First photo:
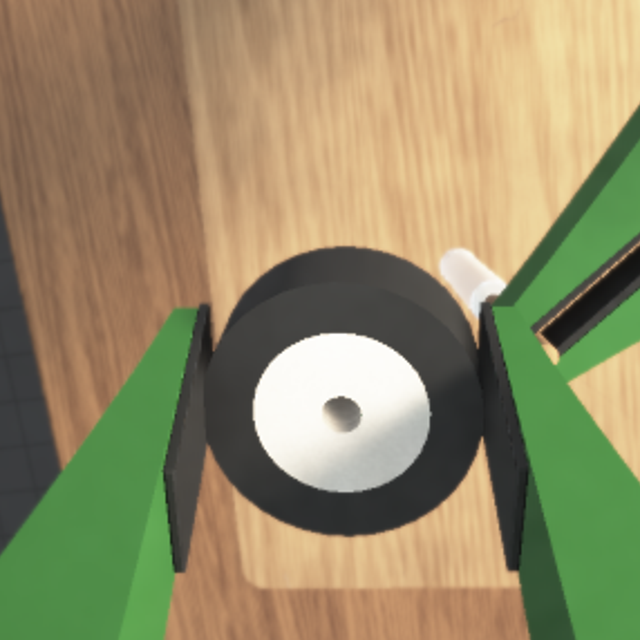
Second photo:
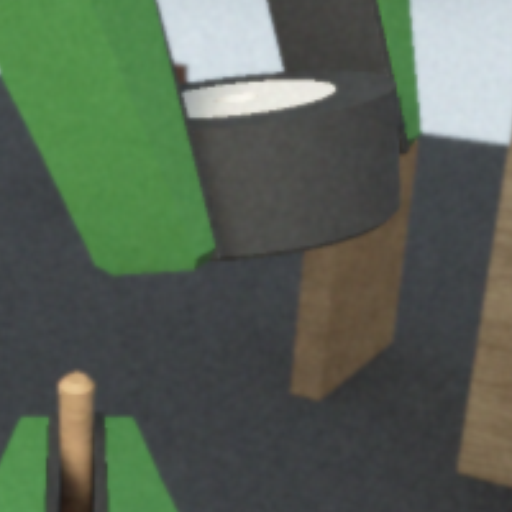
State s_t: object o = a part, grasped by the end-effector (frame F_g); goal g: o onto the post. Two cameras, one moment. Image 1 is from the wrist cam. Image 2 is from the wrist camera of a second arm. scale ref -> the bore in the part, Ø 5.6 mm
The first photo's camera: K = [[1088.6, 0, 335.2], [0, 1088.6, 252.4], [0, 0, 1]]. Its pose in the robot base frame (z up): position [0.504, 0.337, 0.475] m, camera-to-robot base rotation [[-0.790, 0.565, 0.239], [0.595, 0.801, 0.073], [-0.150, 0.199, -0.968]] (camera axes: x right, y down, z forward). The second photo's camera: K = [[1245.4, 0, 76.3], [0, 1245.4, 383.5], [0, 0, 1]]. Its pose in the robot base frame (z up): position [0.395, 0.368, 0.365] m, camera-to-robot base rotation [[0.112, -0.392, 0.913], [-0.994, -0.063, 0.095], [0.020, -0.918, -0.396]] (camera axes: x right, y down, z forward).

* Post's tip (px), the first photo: [546, 358]
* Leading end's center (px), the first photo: [348, 366]
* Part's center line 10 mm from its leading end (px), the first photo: [344, 396]
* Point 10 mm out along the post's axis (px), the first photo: [559, 371]
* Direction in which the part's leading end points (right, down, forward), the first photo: [0.08, -0.33, 0.94]
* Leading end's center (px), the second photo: [246, 219]
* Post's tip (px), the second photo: [76, 378]
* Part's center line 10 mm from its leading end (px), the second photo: [239, 141]
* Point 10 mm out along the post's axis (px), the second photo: [76, 304]
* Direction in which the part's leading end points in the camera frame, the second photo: [0.13, 0.93, 0.36]
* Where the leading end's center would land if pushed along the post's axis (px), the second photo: [240, 285]
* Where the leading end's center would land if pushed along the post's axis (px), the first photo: [348, 354]
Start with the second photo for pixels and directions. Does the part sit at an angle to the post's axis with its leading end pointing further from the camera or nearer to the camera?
Nearer
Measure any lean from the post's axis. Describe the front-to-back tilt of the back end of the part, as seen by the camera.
Leaning away from the camera
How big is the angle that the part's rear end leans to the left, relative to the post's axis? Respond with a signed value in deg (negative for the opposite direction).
+8
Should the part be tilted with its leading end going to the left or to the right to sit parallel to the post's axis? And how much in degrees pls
8° left
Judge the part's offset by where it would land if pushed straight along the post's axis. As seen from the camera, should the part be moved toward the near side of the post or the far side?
near
